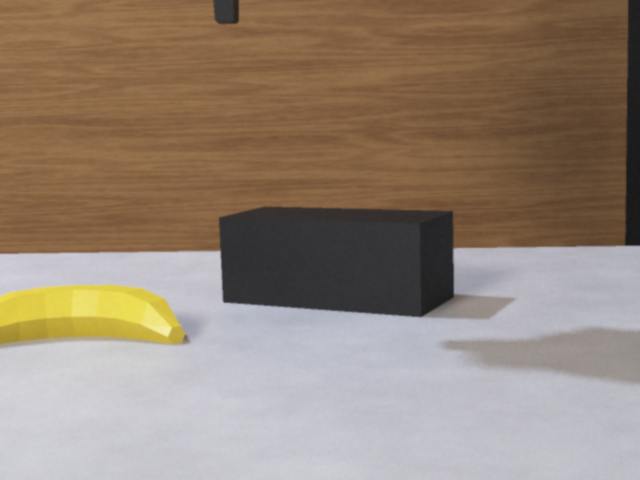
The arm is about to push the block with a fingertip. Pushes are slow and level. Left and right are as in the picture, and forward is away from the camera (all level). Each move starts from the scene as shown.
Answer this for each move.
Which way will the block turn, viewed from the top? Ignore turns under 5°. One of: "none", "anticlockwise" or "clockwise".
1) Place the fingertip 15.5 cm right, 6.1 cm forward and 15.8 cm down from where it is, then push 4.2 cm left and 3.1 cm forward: anticlockwise
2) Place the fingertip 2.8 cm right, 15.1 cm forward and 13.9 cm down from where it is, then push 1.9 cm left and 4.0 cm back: anticlockwise
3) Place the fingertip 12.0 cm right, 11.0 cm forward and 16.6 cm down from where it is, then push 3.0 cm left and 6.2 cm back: clockwise
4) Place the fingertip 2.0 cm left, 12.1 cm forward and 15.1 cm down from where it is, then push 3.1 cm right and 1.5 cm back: none
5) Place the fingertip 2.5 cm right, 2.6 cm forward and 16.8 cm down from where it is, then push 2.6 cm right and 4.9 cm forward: none
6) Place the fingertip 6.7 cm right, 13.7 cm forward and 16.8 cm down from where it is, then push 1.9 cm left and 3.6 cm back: anticlockwise
